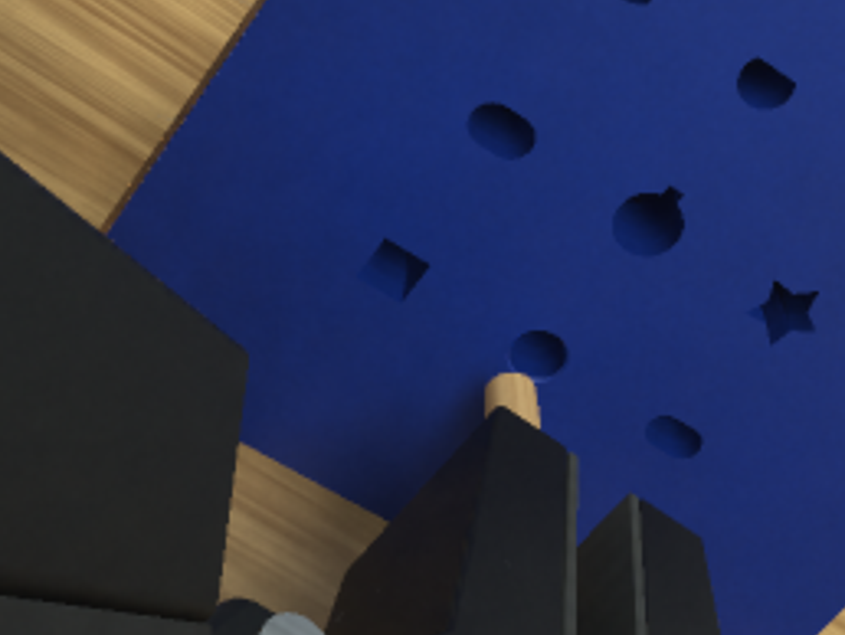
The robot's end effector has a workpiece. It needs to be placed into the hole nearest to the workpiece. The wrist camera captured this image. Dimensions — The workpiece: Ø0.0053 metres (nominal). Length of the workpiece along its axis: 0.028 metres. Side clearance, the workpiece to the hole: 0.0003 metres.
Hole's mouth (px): [537, 356]
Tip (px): [510, 394]
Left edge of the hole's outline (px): [509, 356]
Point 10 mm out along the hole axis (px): [537, 420]
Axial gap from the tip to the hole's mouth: 4.2 mm
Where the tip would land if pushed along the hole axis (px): [511, 368]
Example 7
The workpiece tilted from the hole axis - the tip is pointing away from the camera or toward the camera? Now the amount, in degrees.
Toward, 1 deg
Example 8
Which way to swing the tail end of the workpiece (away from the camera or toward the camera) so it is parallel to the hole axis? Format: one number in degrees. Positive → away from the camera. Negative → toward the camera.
-1
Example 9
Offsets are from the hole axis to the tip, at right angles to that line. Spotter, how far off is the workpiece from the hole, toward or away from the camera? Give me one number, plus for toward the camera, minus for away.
-1.4 mm
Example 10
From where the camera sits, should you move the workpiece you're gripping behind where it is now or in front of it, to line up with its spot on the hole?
In front
